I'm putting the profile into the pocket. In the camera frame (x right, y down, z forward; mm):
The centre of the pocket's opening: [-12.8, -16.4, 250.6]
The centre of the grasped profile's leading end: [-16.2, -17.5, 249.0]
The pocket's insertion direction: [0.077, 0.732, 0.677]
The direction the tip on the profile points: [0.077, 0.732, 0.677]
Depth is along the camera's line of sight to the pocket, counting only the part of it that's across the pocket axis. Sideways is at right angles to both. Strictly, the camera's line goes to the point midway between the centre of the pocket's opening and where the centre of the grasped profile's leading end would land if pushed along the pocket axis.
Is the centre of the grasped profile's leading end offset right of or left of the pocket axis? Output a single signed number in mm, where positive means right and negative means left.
-3.2

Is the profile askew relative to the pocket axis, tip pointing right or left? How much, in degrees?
0°

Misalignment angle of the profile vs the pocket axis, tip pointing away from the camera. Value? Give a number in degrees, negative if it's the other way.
0
